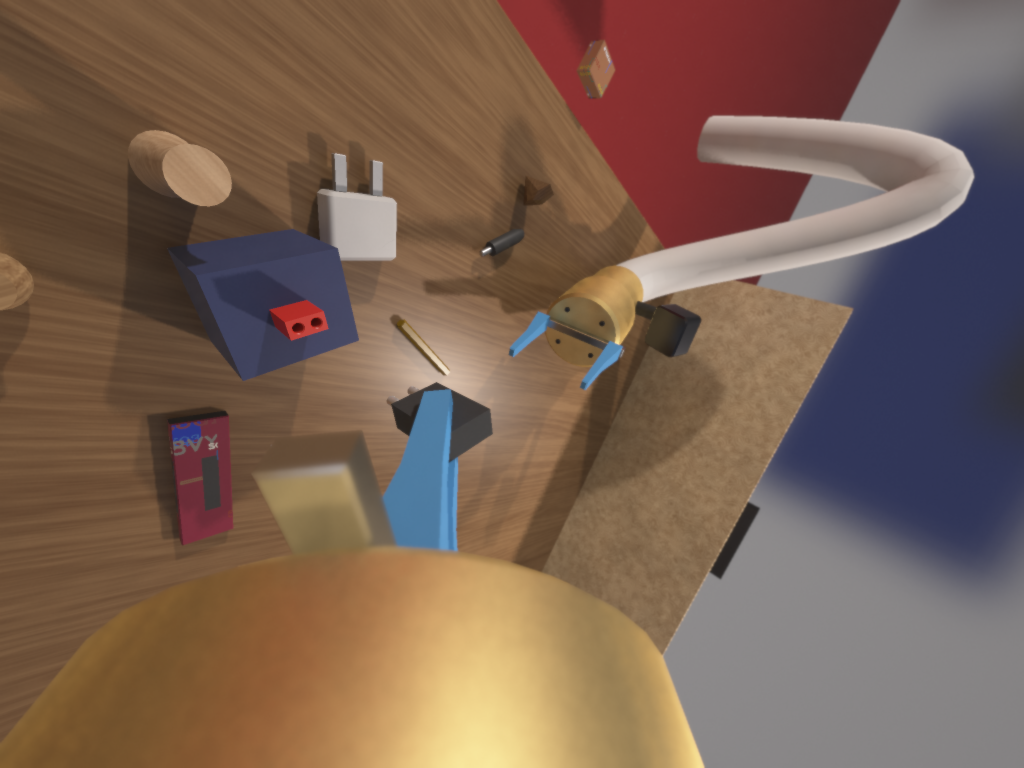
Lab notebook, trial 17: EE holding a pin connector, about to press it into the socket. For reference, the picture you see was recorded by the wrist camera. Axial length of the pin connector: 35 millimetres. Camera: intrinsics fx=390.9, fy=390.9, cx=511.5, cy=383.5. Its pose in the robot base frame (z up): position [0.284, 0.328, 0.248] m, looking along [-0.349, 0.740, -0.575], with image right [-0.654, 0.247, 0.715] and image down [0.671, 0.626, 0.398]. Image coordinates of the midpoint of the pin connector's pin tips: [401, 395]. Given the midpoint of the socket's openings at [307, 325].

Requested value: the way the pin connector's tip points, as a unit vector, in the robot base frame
[0.05, 0.09, -0.99]
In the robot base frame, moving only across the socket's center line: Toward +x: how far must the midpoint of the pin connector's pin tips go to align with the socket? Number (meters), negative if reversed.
0.0004
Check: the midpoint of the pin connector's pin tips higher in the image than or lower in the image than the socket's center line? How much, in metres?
lower, 0.0004 m
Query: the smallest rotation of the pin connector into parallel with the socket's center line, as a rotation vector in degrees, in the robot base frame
[-5, 3, 0]
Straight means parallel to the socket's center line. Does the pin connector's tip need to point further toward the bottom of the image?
No
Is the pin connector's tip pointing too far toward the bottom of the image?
Yes
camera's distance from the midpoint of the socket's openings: 19.7 cm
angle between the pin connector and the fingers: 42.2°
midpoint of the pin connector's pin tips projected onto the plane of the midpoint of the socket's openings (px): [309, 326]
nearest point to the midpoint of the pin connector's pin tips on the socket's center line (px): [399, 395]
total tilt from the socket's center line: 6.1°
